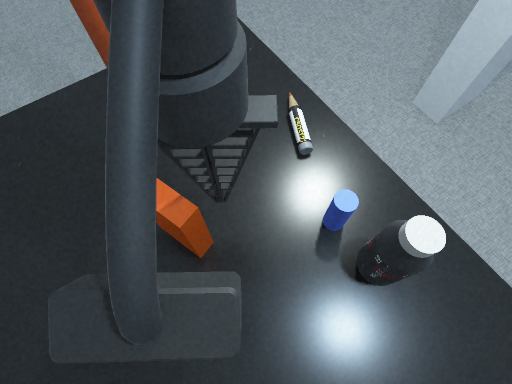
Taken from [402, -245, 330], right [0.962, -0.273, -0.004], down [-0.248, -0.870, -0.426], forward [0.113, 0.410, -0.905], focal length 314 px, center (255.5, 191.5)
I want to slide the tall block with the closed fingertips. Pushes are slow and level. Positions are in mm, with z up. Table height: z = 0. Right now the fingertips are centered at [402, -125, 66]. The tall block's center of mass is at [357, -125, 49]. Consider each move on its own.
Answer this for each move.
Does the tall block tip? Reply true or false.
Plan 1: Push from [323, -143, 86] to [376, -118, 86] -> true
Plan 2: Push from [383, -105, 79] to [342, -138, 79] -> true
